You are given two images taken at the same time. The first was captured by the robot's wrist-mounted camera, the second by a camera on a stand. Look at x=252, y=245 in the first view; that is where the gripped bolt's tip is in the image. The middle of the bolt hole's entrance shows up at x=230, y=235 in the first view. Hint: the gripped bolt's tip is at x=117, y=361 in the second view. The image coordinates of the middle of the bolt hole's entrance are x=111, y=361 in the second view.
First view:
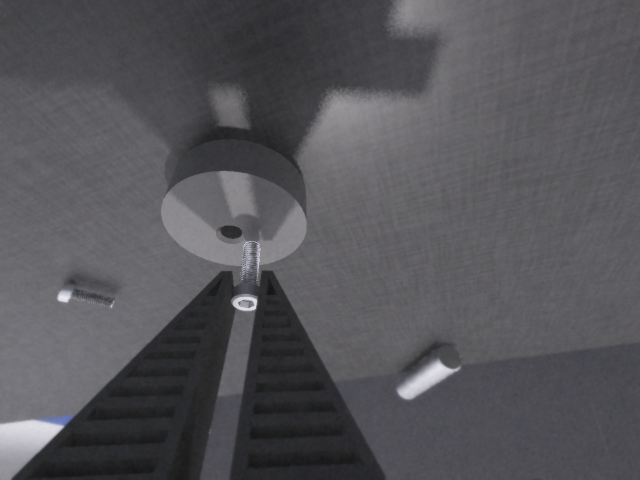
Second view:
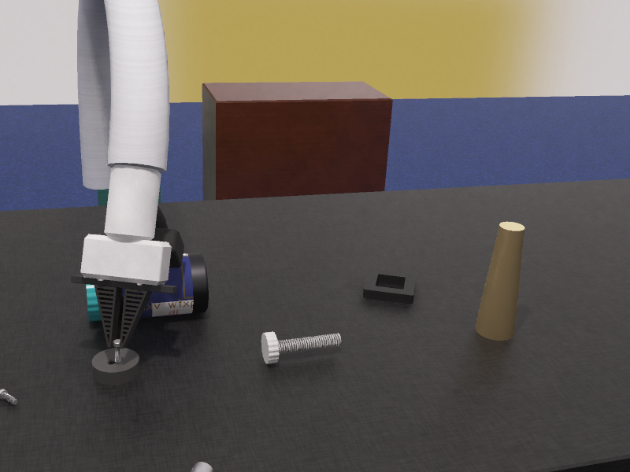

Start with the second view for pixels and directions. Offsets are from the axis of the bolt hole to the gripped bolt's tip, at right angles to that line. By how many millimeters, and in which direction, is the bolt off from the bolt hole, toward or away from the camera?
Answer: 4 mm toward the camera
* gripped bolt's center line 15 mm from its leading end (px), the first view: x=247, y=288
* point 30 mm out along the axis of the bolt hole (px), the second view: x=109, y=332
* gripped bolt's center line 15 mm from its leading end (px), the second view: x=117, y=345
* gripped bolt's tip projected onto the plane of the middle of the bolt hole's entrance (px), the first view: x=253, y=239
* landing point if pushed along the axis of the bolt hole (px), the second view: x=118, y=363
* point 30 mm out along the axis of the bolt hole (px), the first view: x=214, y=331
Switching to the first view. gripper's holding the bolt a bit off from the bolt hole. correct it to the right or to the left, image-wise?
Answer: to the left
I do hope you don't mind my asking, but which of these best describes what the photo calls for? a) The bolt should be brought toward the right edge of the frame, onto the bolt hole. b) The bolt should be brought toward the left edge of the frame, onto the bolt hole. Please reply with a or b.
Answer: b
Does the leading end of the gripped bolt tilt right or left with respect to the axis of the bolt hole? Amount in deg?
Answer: 0°
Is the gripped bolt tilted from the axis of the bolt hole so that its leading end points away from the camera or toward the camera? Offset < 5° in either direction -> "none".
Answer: none
